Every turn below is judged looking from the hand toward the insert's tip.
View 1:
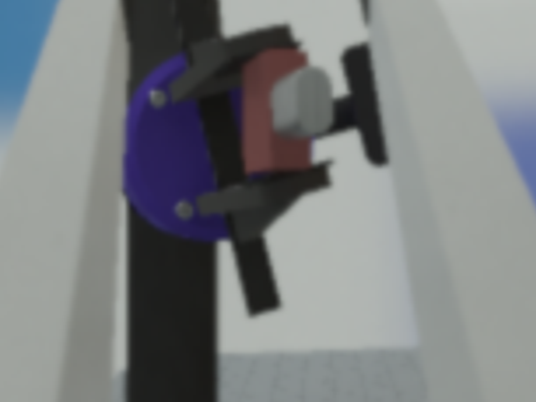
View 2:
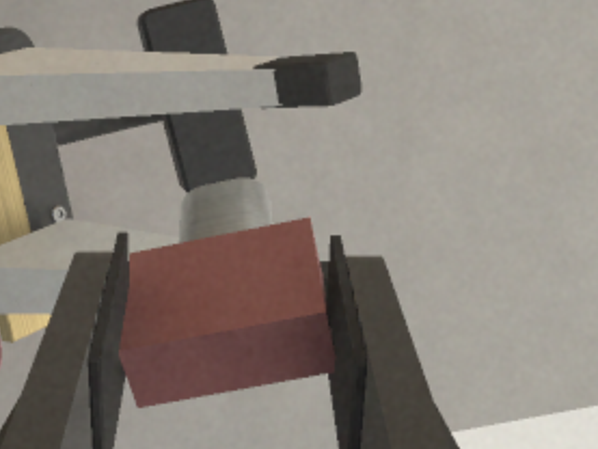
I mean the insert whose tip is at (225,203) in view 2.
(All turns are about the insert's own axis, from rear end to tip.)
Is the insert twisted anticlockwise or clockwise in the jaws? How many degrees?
13 deg anticlockwise

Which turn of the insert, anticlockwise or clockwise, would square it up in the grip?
clockwise

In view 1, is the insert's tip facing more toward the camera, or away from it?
toward
